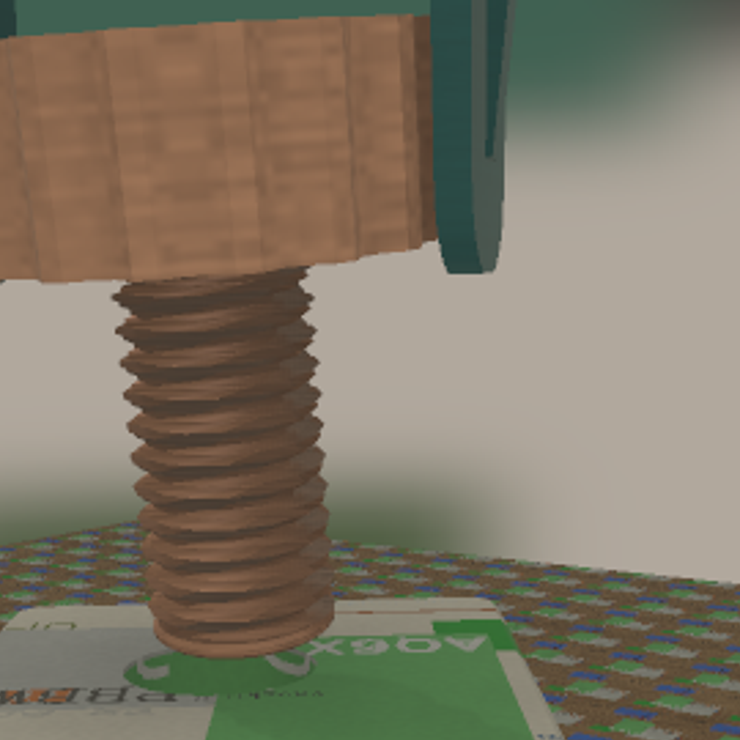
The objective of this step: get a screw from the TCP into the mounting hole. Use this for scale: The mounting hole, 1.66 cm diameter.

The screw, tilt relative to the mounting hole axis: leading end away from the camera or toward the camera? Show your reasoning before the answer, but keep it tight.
If it were straight, the screw would be seen about 76° from end-on
It's seen about 68° from end-on
Its rear end leans 76 - 68 = 8° toward the camera, so its leading end points away from the camera
=> away
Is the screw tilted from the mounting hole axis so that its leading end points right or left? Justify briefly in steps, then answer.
Leading end at (244, 624)
30 mm back along its center line: (210, 266)
If it were straight, that would be at (231, 262)
The difference has a component of 21.0 px left
At about 12.71 px/mm, that's 21.0 / 12.71 = 1.7 mm
Its rear end leans asin(1.7 / 30) = 3° that way, so its leading end points right
=> right
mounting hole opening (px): (220, 667)
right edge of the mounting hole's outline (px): (316, 662)
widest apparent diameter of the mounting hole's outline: 193 px
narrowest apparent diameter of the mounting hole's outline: 53 px
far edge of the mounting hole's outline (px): (220, 642)
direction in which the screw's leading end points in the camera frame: [0.06, 0.94, 0.34]
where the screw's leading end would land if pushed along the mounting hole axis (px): (246, 669)
